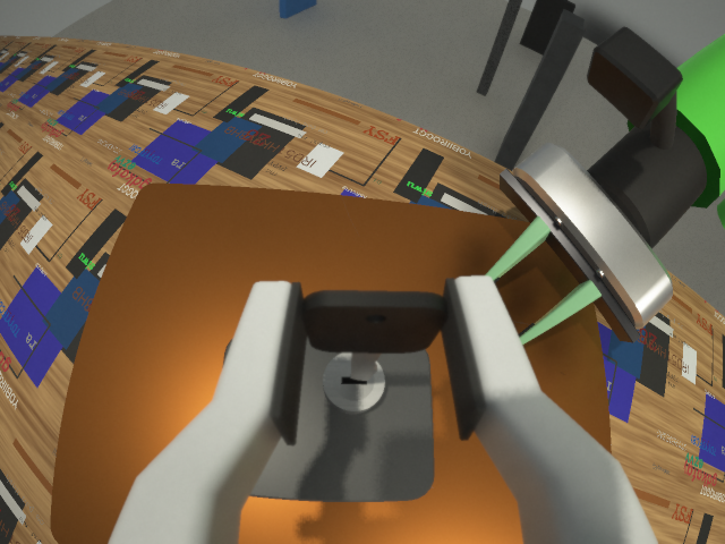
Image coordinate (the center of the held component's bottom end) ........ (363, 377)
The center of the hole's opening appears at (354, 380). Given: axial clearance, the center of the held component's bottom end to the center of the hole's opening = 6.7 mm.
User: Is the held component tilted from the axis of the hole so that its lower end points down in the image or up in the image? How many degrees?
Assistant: 1 degree down

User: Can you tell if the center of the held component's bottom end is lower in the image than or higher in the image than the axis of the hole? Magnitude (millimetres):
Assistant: 0.1 mm lower

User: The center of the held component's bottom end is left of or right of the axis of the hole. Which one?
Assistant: right

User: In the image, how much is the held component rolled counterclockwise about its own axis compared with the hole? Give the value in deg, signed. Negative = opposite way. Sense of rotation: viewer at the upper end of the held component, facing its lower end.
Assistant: 0

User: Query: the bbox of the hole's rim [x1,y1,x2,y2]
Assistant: [341, 376, 366, 384]

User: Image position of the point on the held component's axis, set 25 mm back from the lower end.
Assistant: (367, 356)

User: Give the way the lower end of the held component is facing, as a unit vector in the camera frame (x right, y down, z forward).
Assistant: [-0.04, 0.48, 0.87]

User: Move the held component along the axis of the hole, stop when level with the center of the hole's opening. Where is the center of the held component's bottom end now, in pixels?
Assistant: (361, 381)
